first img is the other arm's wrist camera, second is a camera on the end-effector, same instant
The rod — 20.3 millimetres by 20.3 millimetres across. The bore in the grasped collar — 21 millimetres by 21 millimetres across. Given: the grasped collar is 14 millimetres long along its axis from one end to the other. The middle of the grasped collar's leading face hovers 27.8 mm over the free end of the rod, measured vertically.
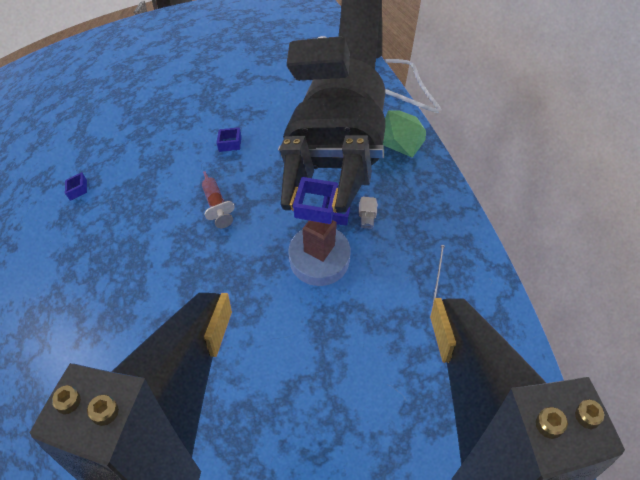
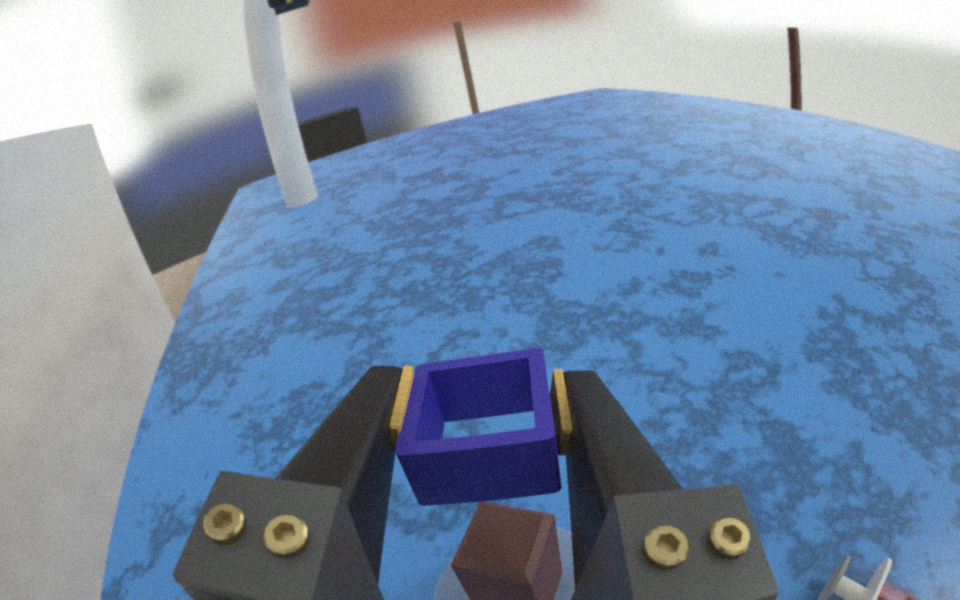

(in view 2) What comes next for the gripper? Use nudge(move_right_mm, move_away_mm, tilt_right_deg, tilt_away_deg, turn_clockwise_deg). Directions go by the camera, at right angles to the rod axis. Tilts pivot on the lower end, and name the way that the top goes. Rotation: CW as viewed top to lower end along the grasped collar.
nudge(-2.8, -4.0, -1, -3, 20)

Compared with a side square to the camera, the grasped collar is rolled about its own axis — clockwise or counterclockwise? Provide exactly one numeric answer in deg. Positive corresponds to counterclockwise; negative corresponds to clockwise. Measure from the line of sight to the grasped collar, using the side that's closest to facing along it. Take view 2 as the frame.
-11
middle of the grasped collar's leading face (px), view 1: (316, 206)
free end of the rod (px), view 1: (319, 223)
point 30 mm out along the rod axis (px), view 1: (320, 199)
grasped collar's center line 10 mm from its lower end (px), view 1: (316, 198)
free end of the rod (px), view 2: (502, 536)
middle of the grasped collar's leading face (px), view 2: (489, 450)
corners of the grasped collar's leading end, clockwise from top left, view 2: (432, 414), (550, 399), (562, 493), (417, 507)
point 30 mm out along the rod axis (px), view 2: (478, 461)
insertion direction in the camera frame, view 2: [0.19, 0.85, 0.49]
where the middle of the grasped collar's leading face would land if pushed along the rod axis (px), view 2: (509, 520)
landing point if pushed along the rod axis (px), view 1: (316, 227)

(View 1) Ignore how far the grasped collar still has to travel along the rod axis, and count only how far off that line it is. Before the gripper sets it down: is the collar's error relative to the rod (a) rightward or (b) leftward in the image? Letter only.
b
